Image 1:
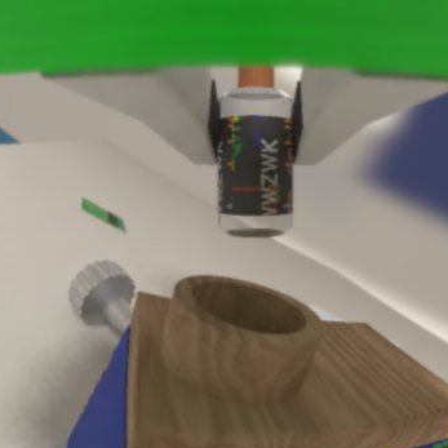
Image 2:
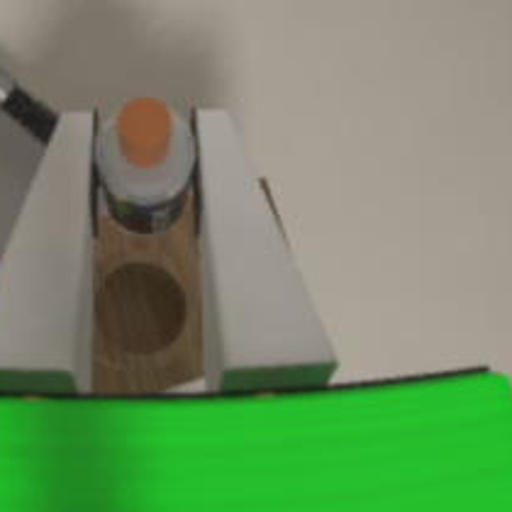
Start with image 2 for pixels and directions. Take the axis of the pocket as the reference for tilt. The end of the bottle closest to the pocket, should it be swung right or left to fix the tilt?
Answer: It should be swung left.
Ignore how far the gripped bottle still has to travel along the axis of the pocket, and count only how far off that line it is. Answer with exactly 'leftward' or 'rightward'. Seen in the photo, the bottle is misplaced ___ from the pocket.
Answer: leftward
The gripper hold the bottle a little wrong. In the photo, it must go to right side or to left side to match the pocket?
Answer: Right side
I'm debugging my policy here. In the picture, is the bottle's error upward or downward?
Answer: Upward
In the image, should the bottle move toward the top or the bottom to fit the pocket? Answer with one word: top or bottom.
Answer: bottom
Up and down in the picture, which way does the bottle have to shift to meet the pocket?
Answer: Down
